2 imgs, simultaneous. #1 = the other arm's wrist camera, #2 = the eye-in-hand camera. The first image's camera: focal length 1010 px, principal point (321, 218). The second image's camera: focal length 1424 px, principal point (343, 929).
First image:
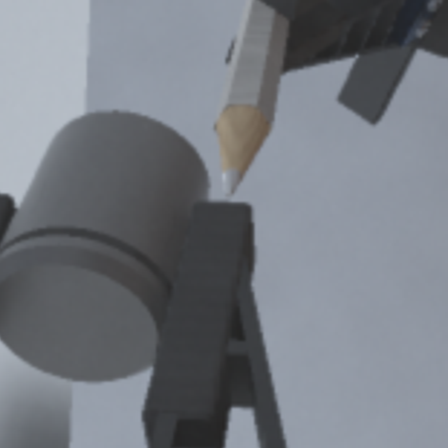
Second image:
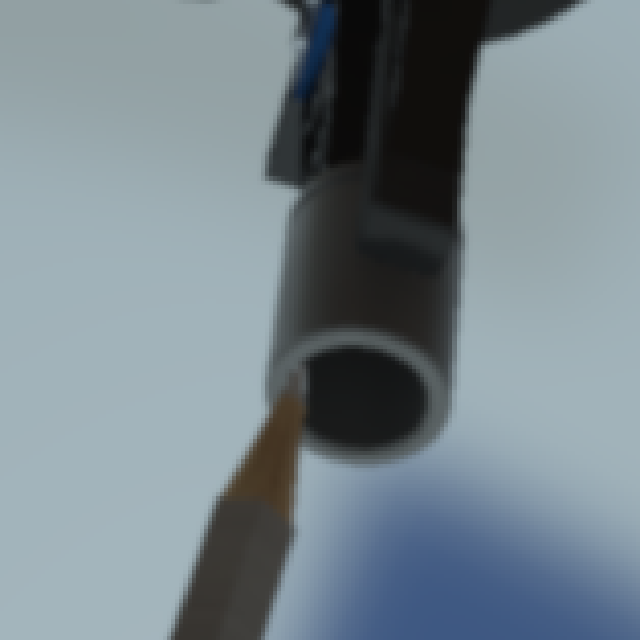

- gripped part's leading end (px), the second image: (301, 367)
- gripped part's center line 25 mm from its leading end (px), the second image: (237, 570)
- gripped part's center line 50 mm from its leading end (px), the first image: (259, 50)
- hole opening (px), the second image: (357, 402)
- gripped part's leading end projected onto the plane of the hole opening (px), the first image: (219, 233)
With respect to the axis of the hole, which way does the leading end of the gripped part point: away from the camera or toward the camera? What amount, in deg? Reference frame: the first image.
toward, 8°
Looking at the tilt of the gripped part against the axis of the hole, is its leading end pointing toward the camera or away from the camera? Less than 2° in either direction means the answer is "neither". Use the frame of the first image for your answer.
toward
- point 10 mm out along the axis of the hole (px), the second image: (350, 475)
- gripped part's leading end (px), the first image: (228, 195)
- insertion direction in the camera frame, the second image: [0.09, -0.92, 0.38]
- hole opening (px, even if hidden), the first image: (128, 177)
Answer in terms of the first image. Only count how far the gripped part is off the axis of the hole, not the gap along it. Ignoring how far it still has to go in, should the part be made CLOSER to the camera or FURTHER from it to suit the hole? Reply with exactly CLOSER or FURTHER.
CLOSER
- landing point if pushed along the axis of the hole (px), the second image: (309, 307)
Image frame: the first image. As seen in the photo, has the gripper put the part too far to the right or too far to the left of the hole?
It has put it too far to the right.
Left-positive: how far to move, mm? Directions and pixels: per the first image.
13 mm
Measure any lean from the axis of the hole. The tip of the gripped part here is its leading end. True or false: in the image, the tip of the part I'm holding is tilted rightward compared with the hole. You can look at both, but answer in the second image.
True
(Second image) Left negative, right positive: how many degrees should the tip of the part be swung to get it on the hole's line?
-8°
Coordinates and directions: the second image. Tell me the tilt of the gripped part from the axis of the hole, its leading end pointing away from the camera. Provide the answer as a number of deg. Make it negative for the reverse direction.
-1
